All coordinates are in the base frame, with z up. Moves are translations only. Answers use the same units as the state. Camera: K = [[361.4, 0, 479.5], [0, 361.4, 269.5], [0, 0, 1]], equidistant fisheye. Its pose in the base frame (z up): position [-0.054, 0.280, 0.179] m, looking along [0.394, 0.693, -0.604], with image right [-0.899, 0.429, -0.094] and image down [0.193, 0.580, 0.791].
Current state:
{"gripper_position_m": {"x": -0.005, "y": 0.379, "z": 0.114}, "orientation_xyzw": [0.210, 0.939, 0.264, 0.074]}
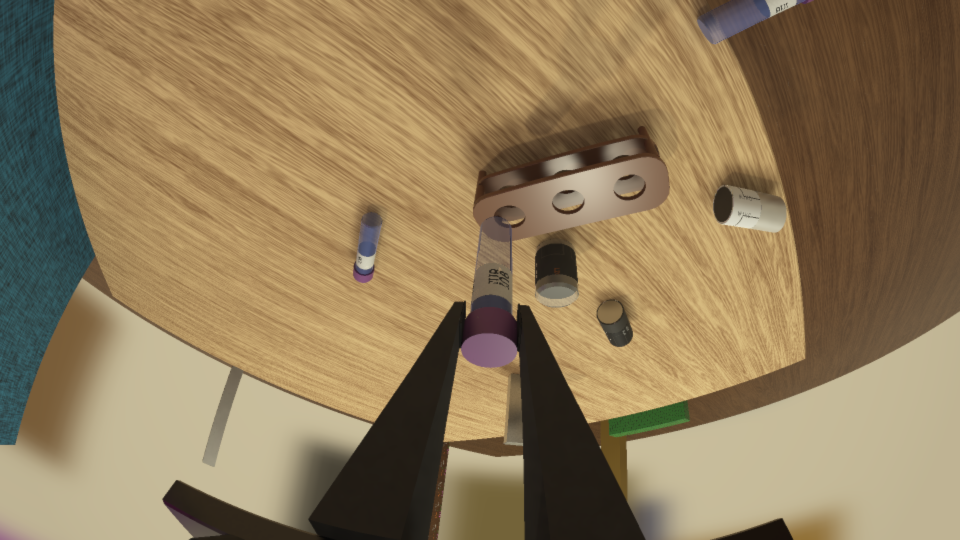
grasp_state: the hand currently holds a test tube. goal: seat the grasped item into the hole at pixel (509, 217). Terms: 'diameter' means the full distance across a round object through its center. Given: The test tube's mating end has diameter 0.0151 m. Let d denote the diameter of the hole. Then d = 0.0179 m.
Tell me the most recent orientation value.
[0.210, 0.939, 0.264, 0.074]

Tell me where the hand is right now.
{"x": -0.005, "y": 0.379, "z": 0.114}

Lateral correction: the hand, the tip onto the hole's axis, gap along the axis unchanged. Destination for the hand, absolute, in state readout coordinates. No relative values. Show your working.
Now at {"x": -0.005, "y": 0.379, "z": 0.114}
Move by {"x": 0.002, "y": 0.020, "z": 0.000}
x: -0.005 + 0.002 = -0.003
y: 0.379 + 0.020 = 0.399
z: 0.114 + 0.000 = 0.114
So: {"x": -0.003, "y": 0.399, "z": 0.114}
